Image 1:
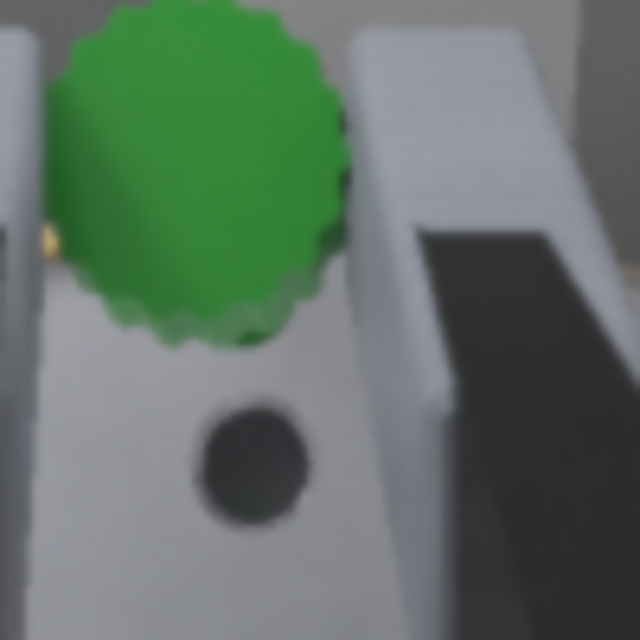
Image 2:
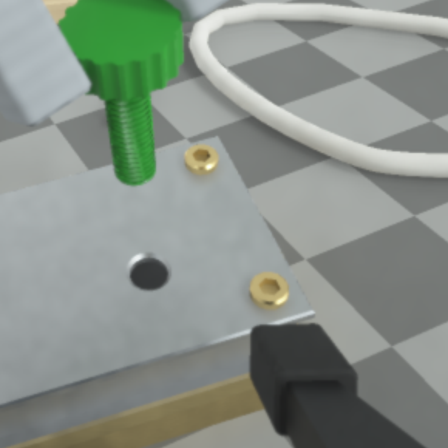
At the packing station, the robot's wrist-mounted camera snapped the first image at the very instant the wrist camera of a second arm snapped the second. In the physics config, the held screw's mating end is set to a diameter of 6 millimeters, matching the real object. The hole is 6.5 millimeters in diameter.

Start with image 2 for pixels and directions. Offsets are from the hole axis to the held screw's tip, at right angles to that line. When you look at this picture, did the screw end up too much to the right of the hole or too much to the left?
left
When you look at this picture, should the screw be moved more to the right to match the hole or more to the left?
right
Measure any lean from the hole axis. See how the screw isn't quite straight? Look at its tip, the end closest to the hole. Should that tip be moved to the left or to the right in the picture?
Left
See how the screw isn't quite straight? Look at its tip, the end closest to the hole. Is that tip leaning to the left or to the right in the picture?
Right
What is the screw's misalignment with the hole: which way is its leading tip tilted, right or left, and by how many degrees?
Right, 2 degrees
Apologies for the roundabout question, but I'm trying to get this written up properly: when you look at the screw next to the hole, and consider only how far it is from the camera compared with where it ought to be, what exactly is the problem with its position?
It's too close to the camera
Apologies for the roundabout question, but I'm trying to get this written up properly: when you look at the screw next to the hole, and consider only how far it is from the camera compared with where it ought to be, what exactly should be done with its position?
Move it farther from the camera
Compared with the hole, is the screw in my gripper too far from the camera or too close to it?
It's too close to the camera.
